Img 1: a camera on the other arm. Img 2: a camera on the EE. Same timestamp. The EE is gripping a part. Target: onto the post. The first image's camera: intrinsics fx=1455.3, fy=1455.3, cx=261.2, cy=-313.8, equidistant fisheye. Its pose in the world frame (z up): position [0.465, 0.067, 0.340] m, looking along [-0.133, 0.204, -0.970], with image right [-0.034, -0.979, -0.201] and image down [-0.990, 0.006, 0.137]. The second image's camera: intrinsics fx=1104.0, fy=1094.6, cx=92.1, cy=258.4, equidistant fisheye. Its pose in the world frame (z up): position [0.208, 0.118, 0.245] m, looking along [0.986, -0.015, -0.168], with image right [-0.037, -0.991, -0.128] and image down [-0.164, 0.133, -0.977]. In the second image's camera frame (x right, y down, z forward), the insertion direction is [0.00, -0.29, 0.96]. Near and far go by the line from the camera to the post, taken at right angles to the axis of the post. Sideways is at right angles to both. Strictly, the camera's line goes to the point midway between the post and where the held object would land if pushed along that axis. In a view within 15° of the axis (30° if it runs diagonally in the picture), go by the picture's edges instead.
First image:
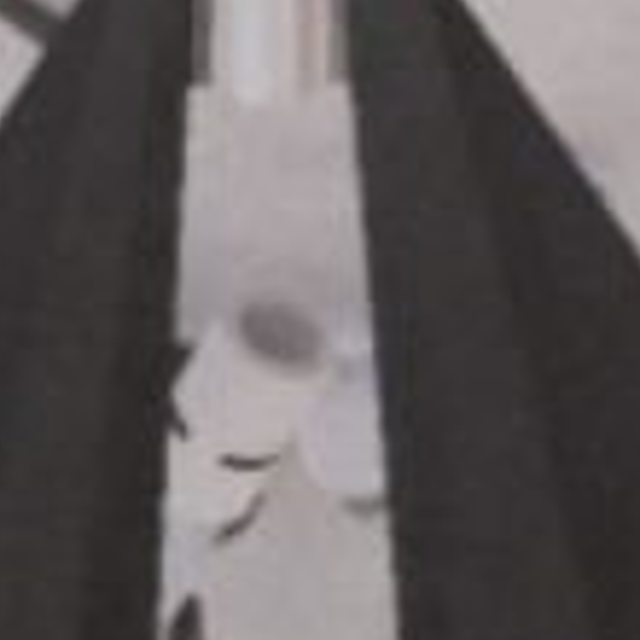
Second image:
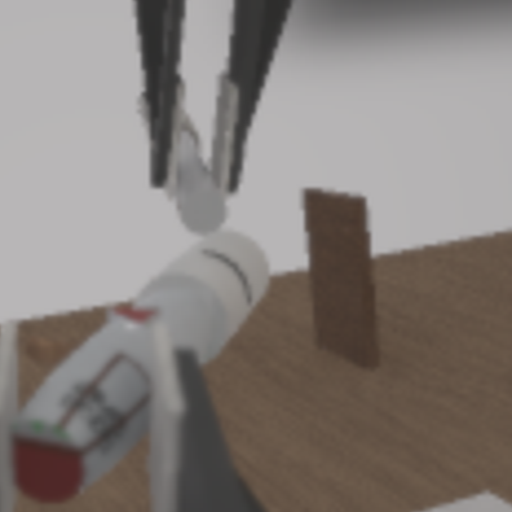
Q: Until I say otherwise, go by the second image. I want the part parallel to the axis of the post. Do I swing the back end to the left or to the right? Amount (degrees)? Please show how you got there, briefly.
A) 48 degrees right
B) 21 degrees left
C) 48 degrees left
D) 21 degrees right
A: Leading end at (228, 270)
50 mm back along its center line: (115, 387)
If it were straight, that would be at (279, 398)
The difference has a component of 149.3 px to the left
At about 8.44 px/mm, that's 149.3 / 8.44 = 17.7 mm
Its back end leans asin(17.7 / 50) = 21° that way, so its leading end points to the right
So: D
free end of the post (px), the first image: (268, 81)
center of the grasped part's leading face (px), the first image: (280, 332)
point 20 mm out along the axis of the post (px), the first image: (270, 250)
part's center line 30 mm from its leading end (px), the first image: (182, 500)
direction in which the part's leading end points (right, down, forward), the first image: [0.37, -0.89, -0.27]
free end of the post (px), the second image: (203, 212)
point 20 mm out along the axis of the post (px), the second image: (215, 242)
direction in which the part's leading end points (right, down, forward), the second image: [0.38, -0.27, 0.88]
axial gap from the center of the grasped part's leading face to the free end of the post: 32.1 mm
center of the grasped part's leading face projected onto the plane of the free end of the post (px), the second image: (207, 219)
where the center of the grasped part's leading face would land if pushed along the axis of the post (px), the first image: (278, 74)
